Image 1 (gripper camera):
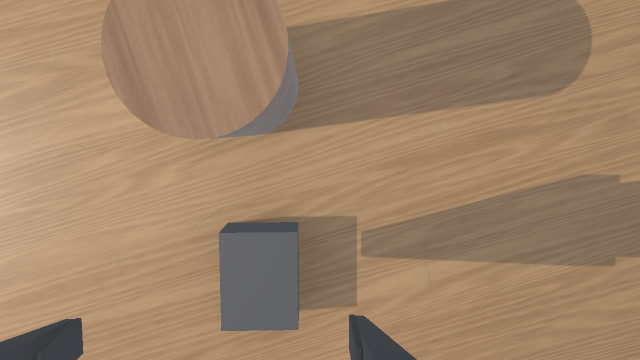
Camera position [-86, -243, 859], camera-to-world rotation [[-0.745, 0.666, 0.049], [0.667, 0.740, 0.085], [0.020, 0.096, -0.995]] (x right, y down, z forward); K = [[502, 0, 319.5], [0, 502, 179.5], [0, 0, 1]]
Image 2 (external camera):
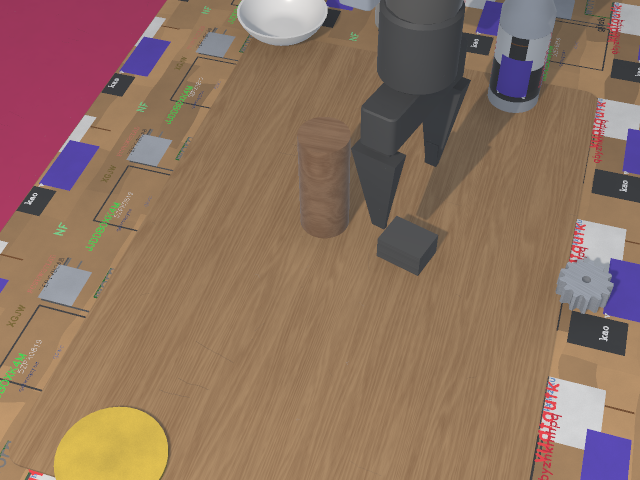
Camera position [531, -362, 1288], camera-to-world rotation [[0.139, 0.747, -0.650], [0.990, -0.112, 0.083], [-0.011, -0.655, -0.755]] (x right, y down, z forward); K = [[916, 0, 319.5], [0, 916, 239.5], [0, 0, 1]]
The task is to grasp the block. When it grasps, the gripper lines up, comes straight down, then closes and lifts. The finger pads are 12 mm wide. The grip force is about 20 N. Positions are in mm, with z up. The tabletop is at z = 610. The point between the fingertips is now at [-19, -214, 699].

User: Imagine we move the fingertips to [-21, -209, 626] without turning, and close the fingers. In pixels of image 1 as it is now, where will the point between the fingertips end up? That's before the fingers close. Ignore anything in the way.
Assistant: [257, 277]

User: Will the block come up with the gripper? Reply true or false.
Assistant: true

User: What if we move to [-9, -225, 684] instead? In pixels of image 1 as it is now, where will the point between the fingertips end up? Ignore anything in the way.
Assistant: [185, 313]
